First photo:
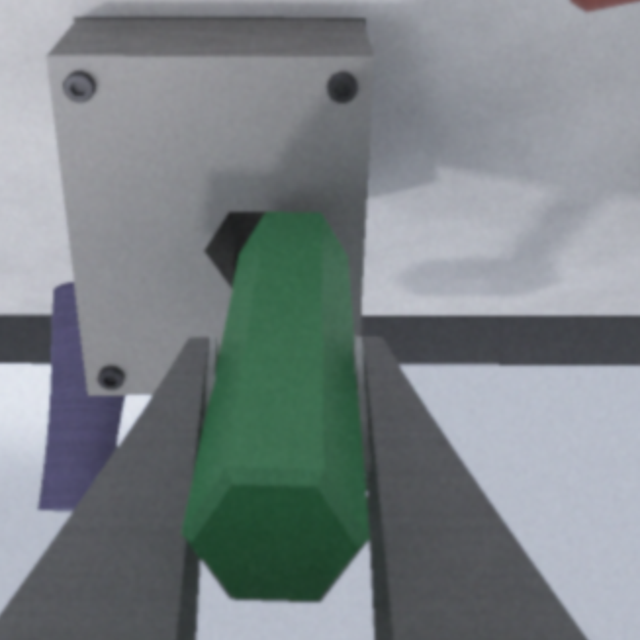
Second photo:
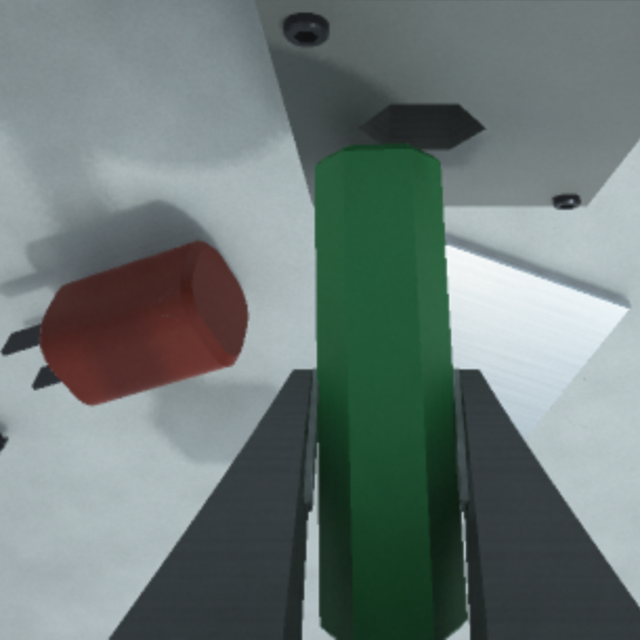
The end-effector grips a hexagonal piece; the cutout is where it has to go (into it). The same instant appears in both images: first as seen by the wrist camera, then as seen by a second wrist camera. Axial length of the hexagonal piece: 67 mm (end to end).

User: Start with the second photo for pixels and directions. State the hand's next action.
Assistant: Tilt the hexagonal piece's rear end 2° left and 7° closer to the camera, pivoting on its leading end. Move the hexagonal piece 7.2 mm right and 2.2 mm closer to the camera. Then guide it straight in.
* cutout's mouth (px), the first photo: [256, 250]
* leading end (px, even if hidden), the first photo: [293, 252]
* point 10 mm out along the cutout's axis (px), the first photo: [254, 282]
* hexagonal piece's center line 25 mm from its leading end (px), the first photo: [289, 325]
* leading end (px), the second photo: [377, 157]
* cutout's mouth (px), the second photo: [422, 128]
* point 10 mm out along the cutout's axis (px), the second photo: [423, 187]
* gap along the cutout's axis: 4.0 mm
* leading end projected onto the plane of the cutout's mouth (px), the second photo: [377, 134]
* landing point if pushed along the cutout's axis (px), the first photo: [293, 240]
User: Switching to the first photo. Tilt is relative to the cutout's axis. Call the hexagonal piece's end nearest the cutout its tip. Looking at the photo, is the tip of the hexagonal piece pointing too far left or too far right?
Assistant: It's pointing too far right.
